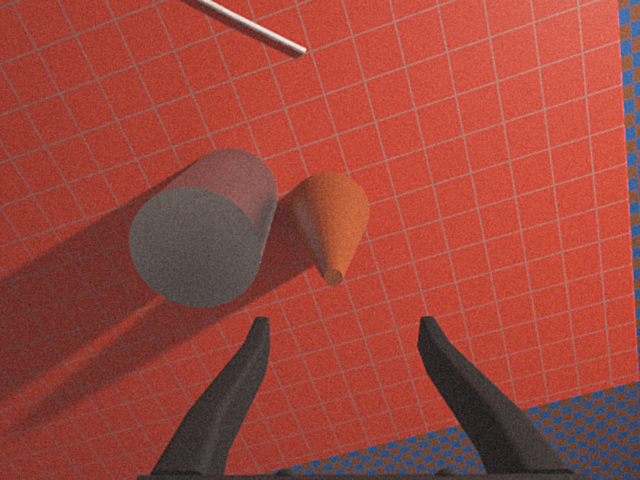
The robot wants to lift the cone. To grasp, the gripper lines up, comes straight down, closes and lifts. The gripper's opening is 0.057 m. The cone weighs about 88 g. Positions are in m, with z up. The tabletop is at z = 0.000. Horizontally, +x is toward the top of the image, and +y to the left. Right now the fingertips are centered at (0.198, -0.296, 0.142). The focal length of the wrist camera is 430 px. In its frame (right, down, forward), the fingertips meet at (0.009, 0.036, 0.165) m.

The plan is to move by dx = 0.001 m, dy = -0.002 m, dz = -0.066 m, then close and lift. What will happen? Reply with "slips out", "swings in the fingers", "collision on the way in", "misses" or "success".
success

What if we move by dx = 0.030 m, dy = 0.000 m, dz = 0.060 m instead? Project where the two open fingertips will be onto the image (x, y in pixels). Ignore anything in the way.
(237, 373) and (486, 373)

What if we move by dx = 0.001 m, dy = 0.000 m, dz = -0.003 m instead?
(270, 326) and (417, 326)

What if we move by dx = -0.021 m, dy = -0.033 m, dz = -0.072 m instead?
(344, 290) and (446, 289)

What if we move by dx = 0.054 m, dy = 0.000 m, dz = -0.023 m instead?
(269, 181) and (417, 181)
